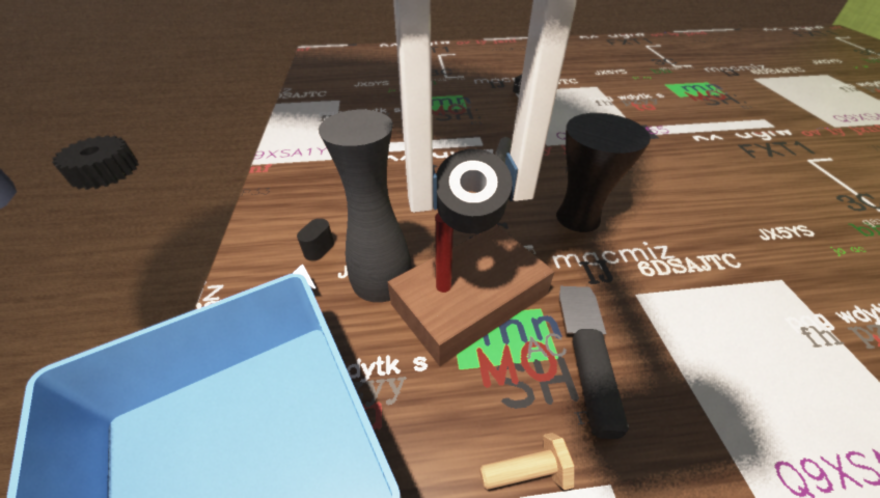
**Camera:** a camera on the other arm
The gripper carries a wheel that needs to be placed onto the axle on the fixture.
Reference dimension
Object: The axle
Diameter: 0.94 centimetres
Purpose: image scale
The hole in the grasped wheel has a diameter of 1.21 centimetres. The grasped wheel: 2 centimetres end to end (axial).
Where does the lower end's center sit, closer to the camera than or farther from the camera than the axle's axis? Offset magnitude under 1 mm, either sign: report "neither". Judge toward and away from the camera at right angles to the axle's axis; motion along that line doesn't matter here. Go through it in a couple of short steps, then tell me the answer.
Lower end at [470, 202], axle at [444, 216]
Gap along the axis ≈ 8.1 mm
Pushed straight on, it lands at [470, 215]
Its miss has a component of 2.7 px farther from the camera
Scale that way ≈ 1.3 px/mm
Offset = 2.7 / 1.3 = 2.1 mm
So: farther
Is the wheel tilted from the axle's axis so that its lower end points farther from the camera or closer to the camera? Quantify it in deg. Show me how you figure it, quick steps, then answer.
Lower end at [470, 202]
10 mm back along its center line: [472, 192]
If it were straight, that would be at [472, 185]
The difference has a component of 5.2 px closer to the camera
At about 1.3 px/mm, that's 5.2 / 1.3 = 4.0 mm
Its tail end leans asin(4.0 / 10) = 24° that way, so its lower end points farther from the camera
So: 24 degrees farther
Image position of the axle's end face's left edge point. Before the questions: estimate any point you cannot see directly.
[435, 216]
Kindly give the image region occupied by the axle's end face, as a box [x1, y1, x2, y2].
[435, 210, 453, 223]
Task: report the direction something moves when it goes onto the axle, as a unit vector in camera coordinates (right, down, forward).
[0.00, 0.70, 0.72]
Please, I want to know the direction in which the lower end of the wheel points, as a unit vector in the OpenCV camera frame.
[0.02, 0.35, 0.94]
